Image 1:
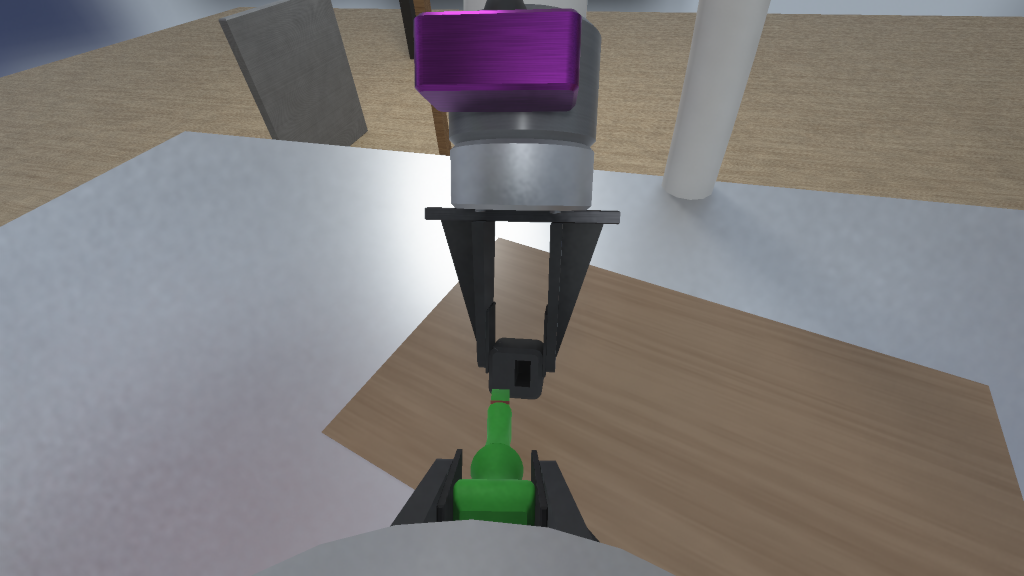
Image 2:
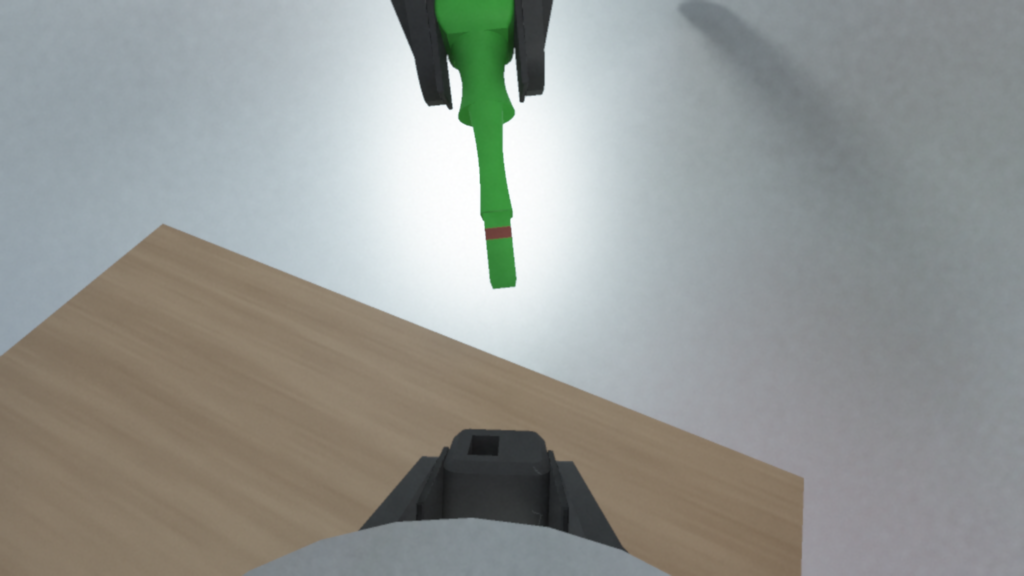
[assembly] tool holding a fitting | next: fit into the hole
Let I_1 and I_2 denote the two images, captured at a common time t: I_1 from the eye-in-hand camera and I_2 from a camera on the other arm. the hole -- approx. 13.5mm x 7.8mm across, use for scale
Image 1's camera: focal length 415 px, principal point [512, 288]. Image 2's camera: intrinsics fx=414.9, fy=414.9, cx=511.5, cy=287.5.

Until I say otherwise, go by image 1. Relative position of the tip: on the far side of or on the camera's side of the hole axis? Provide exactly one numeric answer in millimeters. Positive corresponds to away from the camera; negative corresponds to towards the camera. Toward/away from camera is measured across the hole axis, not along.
-2.3
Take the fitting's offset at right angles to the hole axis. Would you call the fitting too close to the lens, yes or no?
Yes
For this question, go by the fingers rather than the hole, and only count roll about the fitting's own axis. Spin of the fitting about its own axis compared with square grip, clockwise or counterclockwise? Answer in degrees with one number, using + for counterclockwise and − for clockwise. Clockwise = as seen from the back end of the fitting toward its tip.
0.0
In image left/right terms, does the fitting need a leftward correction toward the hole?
No
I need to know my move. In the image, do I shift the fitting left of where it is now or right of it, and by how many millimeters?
Right of it, 5.0 mm
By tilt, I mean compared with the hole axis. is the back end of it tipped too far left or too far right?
right
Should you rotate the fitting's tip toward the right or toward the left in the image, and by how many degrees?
Toward the right, 7.7°
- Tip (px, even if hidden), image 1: [500, 402]
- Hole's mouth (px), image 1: [522, 373]
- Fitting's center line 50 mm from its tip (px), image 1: [496, 481]
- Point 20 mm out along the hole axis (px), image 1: [517, 389]
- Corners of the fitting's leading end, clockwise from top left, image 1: [493, 389], [508, 389], [507, 414], [493, 414]
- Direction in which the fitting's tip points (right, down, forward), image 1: [0.00, -0.16, 0.99]
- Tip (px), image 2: [504, 288]
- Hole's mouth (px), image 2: [484, 444]
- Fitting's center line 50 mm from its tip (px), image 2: [484, 96]
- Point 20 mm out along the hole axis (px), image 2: [486, 371]
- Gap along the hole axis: 42.7 mm
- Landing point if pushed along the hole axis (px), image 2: [499, 450]
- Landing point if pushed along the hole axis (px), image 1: [514, 366]
